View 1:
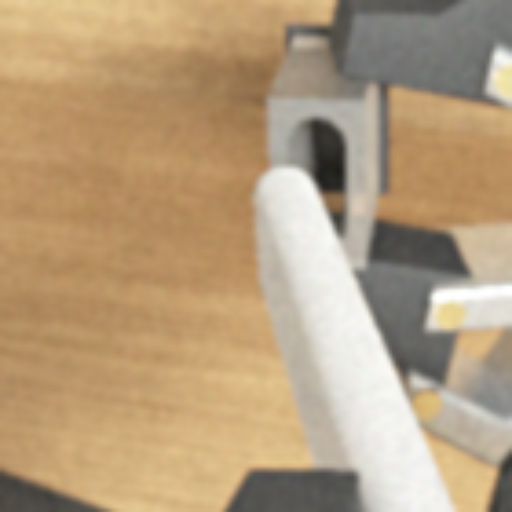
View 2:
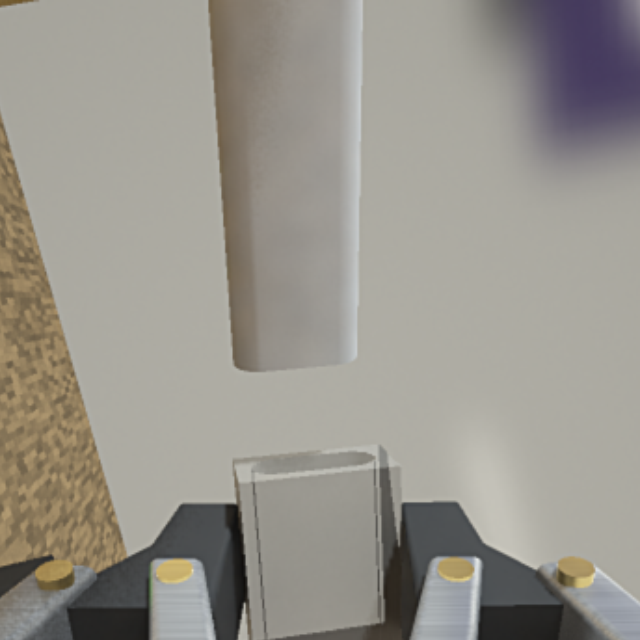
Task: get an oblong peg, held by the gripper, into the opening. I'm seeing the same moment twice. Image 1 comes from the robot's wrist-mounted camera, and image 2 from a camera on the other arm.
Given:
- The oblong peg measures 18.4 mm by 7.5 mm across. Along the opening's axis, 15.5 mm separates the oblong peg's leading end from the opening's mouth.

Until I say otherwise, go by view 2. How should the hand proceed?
Tilt the oblong peg's rear end 2 degrees left and 14 degrees to the far side, pivoting on its leading end. Shift the oblong peg 2 mm right and 2 mm to the near side. Then push it straight in.
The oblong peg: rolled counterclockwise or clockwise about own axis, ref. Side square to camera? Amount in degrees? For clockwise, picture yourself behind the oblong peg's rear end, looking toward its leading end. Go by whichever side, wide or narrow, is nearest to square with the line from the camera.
counterclockwise, 10 degrees
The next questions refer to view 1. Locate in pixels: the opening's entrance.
(317, 185)
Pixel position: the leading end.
(287, 237)
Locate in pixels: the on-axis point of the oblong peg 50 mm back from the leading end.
(355, 429)
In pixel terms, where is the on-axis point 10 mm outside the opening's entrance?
(310, 212)
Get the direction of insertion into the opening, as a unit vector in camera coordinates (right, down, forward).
[0.00, -0.47, 0.88]
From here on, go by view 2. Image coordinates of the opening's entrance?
(313, 462)
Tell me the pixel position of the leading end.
(295, 358)
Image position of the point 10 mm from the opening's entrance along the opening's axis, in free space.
(310, 397)
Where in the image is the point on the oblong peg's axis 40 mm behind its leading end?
(287, 53)
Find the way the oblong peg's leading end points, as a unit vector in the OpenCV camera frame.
[0.00, 0.87, 0.49]
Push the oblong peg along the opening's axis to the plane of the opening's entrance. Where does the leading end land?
(301, 459)
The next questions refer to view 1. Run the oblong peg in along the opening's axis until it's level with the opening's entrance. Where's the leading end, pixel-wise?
(300, 195)
